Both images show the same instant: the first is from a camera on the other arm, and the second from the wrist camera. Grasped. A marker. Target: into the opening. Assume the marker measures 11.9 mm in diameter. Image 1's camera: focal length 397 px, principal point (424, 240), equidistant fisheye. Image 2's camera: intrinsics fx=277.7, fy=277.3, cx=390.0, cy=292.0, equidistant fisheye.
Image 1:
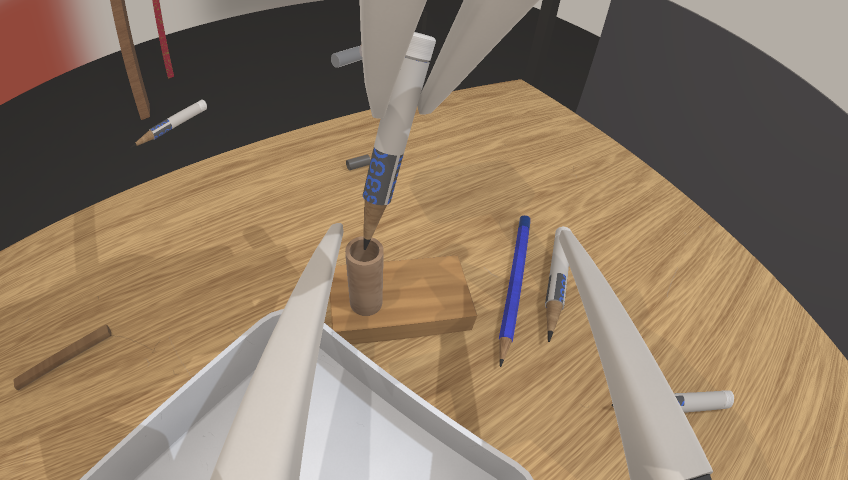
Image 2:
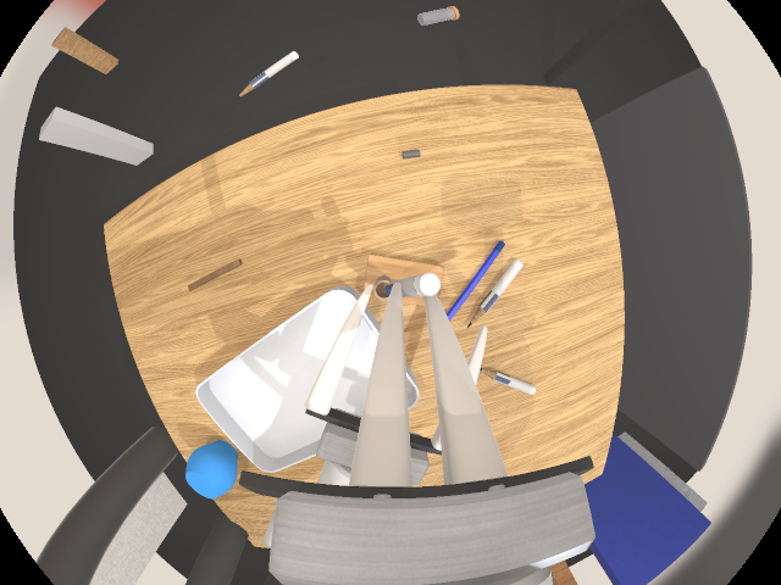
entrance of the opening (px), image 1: (364, 250)
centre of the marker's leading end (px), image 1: (364, 249)
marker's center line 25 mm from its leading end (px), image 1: (376, 199)
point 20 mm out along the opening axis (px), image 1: (363, 217)
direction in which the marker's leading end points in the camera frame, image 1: [-0.27, 0.82, 0.51]
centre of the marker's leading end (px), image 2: (383, 291)
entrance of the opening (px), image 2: (383, 290)
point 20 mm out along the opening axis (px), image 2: (384, 293)
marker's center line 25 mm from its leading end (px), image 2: (392, 289)
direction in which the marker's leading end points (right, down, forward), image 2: [-0.28, 0.03, 0.96]
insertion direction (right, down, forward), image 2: [-0.03, -0.15, 0.99]
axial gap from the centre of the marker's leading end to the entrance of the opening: 1.2 mm
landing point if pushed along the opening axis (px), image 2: (383, 290)
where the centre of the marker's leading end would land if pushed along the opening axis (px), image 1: (364, 251)
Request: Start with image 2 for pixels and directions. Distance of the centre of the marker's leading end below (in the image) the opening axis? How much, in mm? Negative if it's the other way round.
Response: +0.5
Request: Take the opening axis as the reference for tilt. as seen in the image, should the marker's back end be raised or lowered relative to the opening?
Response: it should be lowered.
